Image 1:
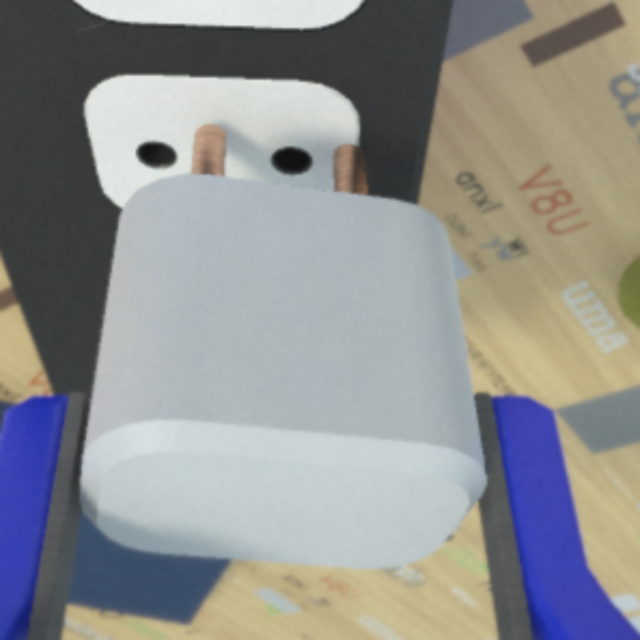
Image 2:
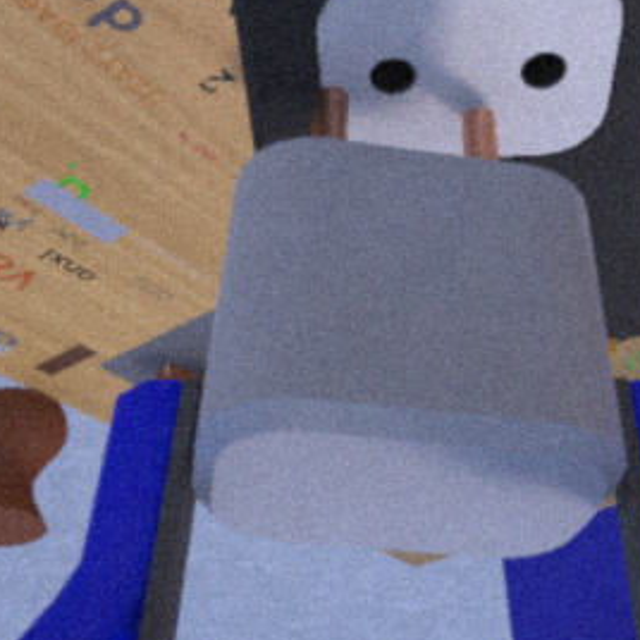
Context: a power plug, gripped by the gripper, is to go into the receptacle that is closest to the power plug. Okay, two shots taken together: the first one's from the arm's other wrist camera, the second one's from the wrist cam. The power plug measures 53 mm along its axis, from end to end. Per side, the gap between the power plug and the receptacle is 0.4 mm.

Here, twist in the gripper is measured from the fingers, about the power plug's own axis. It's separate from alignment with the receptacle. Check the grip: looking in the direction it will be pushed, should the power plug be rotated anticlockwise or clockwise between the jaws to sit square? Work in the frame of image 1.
It should be rotated anticlockwise between the jaws.
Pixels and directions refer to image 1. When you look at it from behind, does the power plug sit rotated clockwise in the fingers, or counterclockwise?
clockwise
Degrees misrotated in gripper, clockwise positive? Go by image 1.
+11°
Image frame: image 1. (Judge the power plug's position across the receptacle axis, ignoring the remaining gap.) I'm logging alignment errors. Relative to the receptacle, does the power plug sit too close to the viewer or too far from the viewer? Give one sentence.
It sits too close to the viewer.
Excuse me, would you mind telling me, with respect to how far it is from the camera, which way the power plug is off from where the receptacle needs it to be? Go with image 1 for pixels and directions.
Too near the camera
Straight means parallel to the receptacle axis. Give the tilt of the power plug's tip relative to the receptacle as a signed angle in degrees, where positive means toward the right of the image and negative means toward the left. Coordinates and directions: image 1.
-3°
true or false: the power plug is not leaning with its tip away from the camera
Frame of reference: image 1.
false
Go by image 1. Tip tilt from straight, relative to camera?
3° away from the camera.
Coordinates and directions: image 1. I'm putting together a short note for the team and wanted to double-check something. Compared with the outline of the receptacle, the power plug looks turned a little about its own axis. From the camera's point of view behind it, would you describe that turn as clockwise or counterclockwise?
Clockwise
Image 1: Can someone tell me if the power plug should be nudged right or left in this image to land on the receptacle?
It should be nudged left.
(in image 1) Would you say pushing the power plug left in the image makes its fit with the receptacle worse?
No
